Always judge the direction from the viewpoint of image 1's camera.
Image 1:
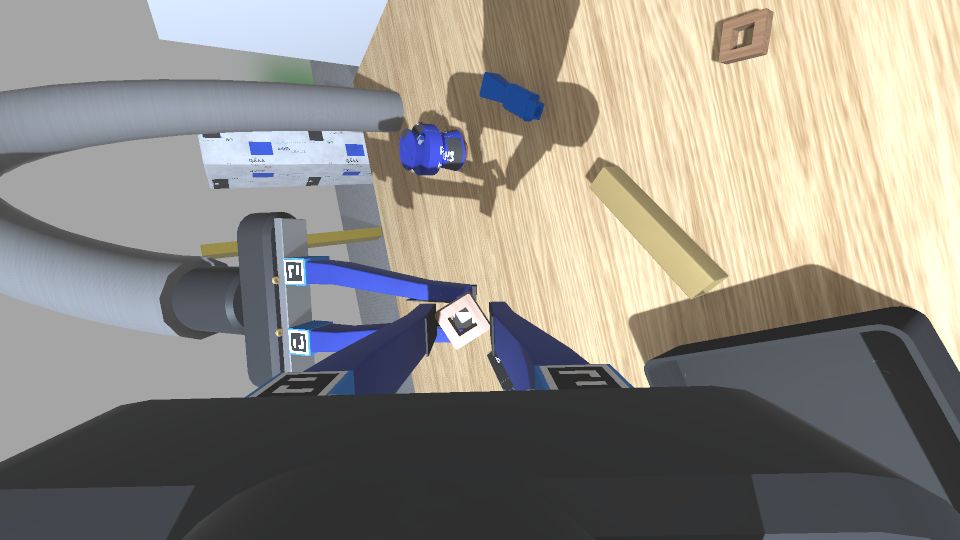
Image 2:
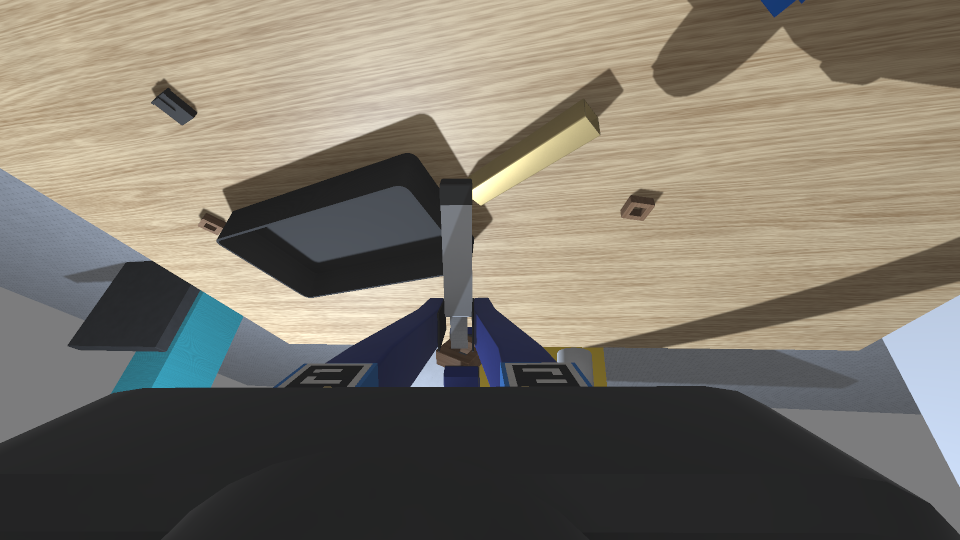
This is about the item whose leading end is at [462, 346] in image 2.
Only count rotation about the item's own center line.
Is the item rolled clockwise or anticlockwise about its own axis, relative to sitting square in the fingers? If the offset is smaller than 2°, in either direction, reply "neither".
Anticlockwise
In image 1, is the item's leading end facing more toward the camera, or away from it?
Away
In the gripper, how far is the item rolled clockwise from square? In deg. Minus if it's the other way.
-31
